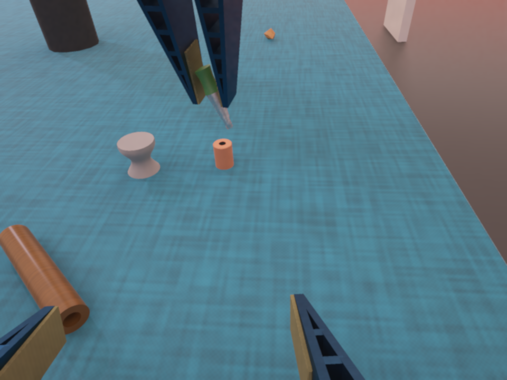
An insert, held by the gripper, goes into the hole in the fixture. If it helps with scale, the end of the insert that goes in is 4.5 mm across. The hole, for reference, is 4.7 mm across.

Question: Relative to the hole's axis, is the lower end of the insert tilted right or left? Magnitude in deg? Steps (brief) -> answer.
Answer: Lower end at [230, 127]
30 mm back along its center line: [209, 84]
If it were straight, that would be at [225, 82]
The difference has a component of 16.1 px left
At about 1.67 px/mm, that's 16.1 / 1.67 = 9.6 mm
Its rear end leans asin(9.6 / 30) = 19° that way, so its lower end points right
Answer: right, 19°
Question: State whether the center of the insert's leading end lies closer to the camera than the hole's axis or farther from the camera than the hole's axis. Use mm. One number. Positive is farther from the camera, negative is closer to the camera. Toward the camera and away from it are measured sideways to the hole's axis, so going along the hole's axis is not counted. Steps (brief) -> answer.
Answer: Lower end at [230, 127], hole at [222, 143]
Gap along the axis ≈ 12.5 mm
Pushed straight in, it lands at [231, 144]
Its miss has a component of 1.6 px closer to the camera
Scale that way ≈ 0.77 px/mm
Offset = 1.6 / 0.77 = 2.1 mm
Answer: -2.1
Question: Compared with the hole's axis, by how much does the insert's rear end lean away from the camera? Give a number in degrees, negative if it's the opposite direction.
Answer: 8
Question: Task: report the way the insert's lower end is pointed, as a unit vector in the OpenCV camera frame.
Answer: [0.37, 0.78, 0.51]
